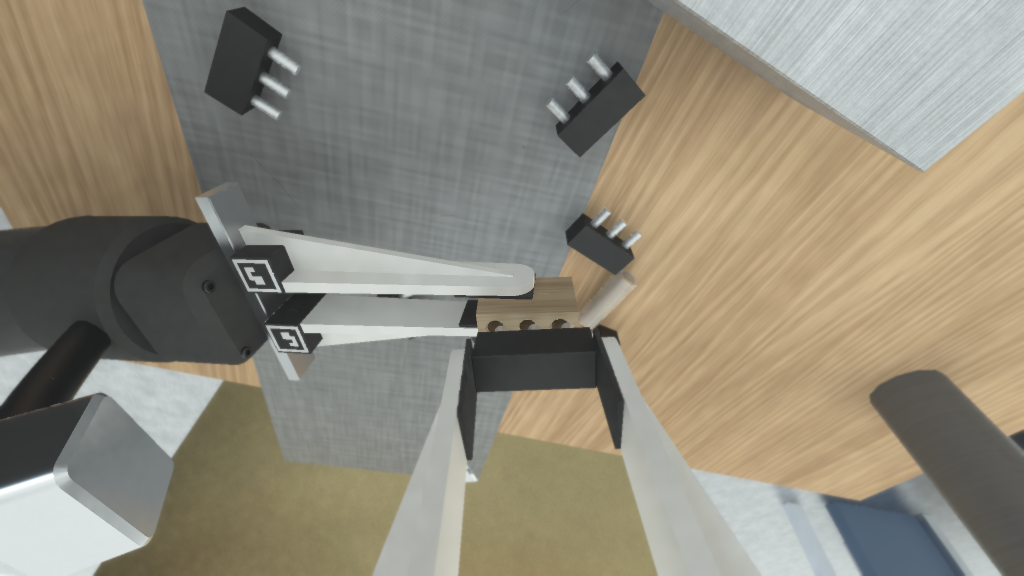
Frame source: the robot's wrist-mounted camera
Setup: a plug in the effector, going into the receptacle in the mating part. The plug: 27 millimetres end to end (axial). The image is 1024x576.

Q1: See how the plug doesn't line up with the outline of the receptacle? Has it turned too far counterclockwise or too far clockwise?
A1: counterclockwise
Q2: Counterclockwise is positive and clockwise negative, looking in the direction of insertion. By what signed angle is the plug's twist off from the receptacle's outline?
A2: +2.1°
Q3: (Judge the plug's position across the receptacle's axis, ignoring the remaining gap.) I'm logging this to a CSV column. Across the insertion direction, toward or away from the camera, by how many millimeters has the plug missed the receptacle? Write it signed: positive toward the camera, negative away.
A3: 2
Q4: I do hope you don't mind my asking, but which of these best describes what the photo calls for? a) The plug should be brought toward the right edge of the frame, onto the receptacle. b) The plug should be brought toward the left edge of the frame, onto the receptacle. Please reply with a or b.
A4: b
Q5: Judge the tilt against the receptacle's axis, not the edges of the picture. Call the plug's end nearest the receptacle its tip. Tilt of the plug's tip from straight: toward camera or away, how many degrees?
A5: Away, 11.4°
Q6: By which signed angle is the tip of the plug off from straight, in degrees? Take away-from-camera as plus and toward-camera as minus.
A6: +11.4°
